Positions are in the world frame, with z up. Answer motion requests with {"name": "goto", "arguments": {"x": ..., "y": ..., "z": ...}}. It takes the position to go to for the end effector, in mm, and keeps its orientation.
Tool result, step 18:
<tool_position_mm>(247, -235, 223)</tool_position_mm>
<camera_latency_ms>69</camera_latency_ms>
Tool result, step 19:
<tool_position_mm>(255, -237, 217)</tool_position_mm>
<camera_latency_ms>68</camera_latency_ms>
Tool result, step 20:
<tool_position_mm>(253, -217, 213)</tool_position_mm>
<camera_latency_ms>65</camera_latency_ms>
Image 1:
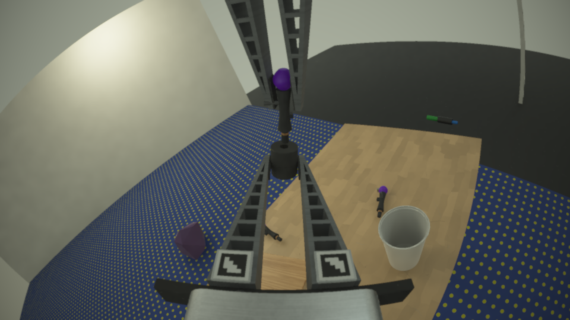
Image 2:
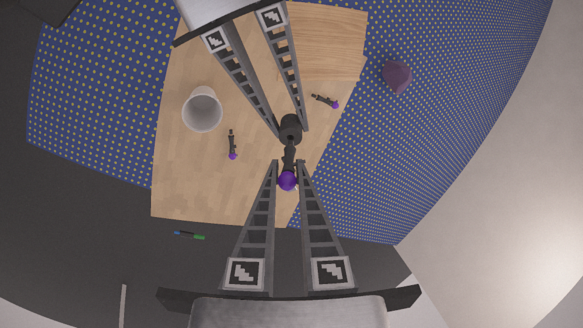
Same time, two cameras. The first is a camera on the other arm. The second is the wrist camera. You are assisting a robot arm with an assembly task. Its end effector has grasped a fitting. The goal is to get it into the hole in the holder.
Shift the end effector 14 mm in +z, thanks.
{"name": "goto", "arguments": {"x": 253, "y": -217, "z": 227}}

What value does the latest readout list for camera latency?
65 ms
